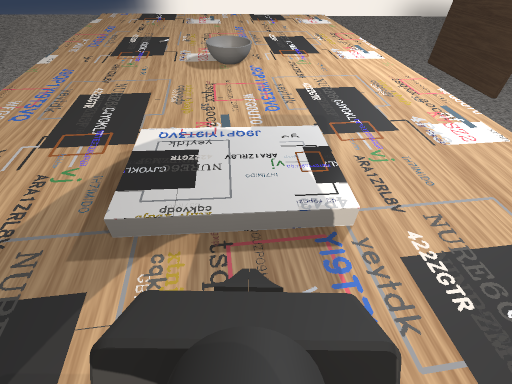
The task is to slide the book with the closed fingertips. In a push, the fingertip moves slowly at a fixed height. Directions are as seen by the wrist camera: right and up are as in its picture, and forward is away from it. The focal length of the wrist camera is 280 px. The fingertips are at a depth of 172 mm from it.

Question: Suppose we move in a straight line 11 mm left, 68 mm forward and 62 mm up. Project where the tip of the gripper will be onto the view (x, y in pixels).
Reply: [237, 180]

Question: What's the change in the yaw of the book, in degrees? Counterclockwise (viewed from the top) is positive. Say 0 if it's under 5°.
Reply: 0
